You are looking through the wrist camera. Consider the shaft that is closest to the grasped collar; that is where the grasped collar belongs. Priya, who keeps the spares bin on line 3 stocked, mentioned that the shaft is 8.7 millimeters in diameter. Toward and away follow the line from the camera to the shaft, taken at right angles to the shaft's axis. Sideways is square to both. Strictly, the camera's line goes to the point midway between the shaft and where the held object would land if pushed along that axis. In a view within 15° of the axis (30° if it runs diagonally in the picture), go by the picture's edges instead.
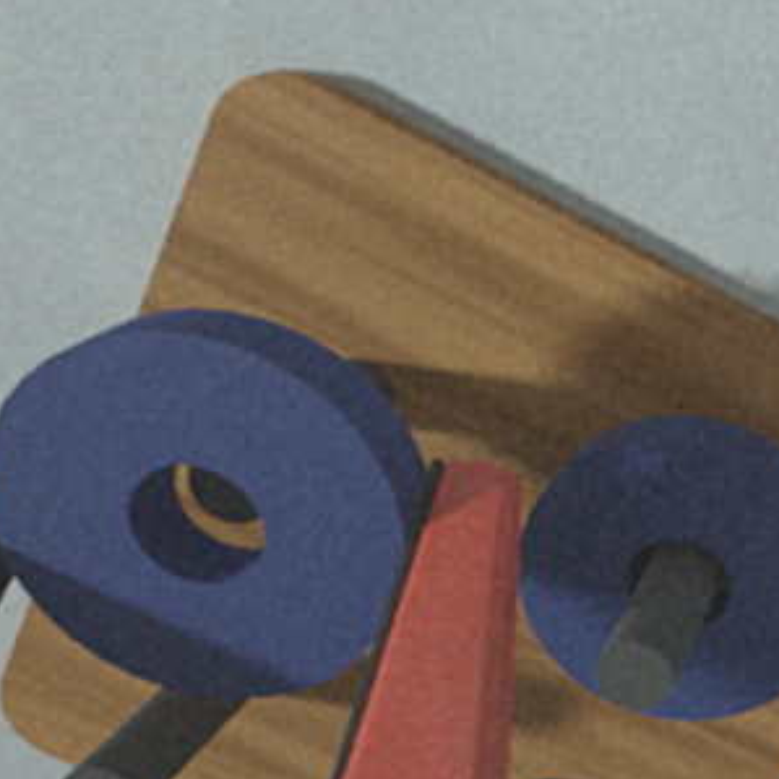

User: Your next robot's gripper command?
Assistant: It's lined up and straight, so slide it straight on.
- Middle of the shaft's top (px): (230, 486)
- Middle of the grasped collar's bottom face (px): (240, 492)
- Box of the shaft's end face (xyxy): [187, 447, 273, 523]
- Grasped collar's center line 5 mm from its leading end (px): (210, 514)
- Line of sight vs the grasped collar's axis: 40.1°
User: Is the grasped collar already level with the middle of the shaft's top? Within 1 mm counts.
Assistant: Yes
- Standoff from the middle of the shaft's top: 0.2 mm
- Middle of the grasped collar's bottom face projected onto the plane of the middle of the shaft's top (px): (241, 491)
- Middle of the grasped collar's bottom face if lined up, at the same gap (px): (229, 486)
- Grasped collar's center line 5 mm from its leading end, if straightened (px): (210, 514)
